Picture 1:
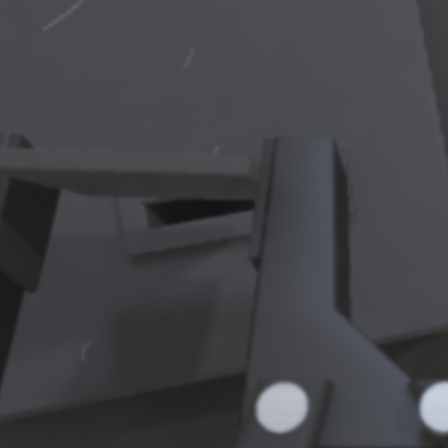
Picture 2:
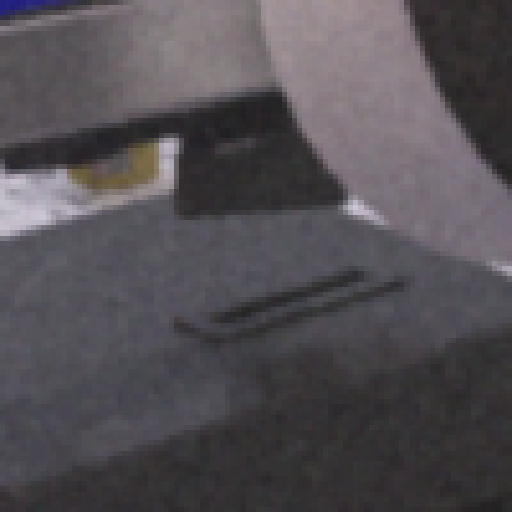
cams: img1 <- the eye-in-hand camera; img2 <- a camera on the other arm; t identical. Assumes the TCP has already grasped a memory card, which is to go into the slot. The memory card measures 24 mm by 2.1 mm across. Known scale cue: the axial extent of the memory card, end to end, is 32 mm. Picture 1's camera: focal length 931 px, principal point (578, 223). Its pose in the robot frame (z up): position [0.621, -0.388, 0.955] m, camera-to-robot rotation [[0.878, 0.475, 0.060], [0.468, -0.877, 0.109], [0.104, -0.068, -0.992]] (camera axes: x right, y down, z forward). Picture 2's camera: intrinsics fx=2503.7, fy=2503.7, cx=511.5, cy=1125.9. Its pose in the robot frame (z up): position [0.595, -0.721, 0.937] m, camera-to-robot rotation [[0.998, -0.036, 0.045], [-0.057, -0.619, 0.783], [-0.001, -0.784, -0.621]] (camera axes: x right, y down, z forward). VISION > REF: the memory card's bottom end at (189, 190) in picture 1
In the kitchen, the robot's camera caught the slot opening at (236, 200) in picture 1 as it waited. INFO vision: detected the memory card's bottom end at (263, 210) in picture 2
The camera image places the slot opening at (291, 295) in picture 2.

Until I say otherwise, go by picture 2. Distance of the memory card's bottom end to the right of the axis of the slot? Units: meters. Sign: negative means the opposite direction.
-0.0029
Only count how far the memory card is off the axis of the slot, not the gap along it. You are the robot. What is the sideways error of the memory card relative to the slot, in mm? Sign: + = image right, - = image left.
-2.9 mm
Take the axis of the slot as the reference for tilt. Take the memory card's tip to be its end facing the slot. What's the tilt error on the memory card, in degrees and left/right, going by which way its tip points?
5.2° left
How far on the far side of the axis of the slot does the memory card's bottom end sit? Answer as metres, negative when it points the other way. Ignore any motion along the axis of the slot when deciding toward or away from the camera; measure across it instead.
-0.0012
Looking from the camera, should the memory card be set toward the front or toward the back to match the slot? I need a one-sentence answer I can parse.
It should be set toward the back.
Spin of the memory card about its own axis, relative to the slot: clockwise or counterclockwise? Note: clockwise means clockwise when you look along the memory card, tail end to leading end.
Clockwise
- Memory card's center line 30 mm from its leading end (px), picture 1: (124, 164)
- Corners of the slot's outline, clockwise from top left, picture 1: (143, 204), (324, 172), (328, 196), (147, 229)
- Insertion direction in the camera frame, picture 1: [-0.10, 0.07, 0.99]
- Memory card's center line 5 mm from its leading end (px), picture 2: (264, 170)
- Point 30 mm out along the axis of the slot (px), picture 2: (277, 56)
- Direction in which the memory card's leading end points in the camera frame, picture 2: [-0.09, 0.80, 0.59]
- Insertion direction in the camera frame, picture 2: [0.00, 0.78, 0.62]
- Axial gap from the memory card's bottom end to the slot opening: 0.0116 m
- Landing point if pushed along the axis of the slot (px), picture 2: (269, 299)
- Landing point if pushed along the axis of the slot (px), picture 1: (214, 199)
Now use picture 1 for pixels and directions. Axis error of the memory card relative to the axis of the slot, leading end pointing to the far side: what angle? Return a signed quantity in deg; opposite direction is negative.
5.4
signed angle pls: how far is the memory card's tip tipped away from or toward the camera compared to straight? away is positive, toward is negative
+5.4°
